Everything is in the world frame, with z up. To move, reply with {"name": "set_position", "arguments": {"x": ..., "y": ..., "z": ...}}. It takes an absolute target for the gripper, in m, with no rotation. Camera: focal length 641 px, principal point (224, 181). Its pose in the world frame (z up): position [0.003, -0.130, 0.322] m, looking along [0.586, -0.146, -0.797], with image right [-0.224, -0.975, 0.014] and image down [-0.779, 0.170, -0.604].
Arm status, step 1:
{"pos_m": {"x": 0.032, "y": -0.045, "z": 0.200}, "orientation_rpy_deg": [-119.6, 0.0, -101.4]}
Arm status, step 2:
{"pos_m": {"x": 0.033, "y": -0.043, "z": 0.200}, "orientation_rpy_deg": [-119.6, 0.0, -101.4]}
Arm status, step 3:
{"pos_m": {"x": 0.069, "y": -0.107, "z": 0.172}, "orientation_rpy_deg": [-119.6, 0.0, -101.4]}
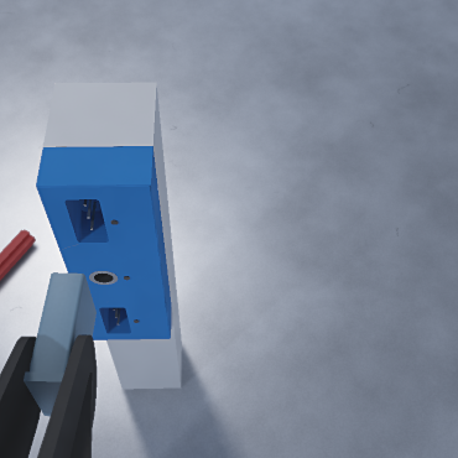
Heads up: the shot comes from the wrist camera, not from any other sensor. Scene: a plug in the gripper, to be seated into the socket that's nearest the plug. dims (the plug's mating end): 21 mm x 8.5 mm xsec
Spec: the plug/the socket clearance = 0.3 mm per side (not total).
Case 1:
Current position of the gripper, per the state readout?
{"x": 0.069, "y": -0.107, "z": 0.172}
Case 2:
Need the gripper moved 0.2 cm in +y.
{"name": "set_position", "arguments": {"x": 0.069, "y": -0.105, "z": 0.172}}
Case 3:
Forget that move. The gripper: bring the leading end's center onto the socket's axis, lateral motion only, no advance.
{"name": "set_position", "arguments": {"x": 0.069, "y": -0.108, "z": 0.172}}
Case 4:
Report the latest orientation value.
[-119.6, 0.0, -101.4]
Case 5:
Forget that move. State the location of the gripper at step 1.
{"x": 0.032, "y": -0.045, "z": 0.200}
